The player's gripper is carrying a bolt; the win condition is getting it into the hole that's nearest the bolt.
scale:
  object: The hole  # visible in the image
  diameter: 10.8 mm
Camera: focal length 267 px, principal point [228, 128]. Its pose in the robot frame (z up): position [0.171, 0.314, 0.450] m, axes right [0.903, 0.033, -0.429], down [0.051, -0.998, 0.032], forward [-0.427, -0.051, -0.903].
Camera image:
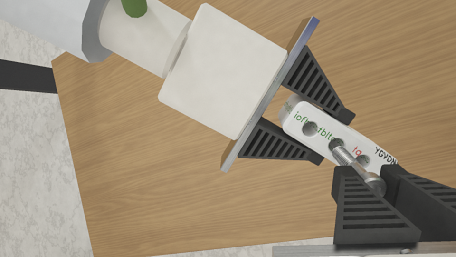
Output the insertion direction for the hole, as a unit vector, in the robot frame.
[-0.35, 0.24, -0.91]
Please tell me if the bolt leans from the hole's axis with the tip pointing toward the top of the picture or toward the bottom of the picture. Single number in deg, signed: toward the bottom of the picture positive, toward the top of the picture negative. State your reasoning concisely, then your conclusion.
Tip at [338, 152]
10 mm back along its center line: [344, 158]
If it were straight, that would be at [343, 157]
The difference has a component of 1.2 px toward the bottom of the picture
At about 1.44 px/mm, that's 1.2 / 1.44 = 0.8 mm
Its back end leans asin(0.8 / 10) = 5° that way, so its tip points toward the top of the picture
So: -5
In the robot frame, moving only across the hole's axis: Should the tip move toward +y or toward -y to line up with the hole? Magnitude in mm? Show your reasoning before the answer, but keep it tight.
Move to the right ≈ -1.7 mm, along [0.93, 0.01, -0.36]
Move toward the bottom of the picture ≈ -4.1 mm, along [-0.07, -0.97, -0.22]
y: -1.7 × 0.01 + -4.1 × -0.97 = 4.0 mm
So: 4.0 mm +y
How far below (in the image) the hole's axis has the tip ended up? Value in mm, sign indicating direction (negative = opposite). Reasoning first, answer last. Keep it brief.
Tip at [338, 152], hole at [336, 146]
Gap along the axis ≈ 0.7 mm
Pushed straight in, it lands at [338, 151]
Its miss has a component of 5.6 px toward the bottom of the picture
Scale that way ≈ 1.38 px/mm
Offset = 5.6 / 1.38 = 4.1 mm
So: 4.1
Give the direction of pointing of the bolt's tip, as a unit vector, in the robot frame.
[-0.41, 0.31, -0.85]
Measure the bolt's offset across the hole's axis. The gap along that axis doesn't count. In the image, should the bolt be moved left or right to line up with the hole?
Left
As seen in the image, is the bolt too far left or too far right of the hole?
Too far right
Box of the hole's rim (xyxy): [328, 138, 344, 153]
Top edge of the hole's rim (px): [337, 138]
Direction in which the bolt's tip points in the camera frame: [0.00, -0.36, 0.93]
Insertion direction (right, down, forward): [0.08, -0.28, 0.96]
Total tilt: 7 deg
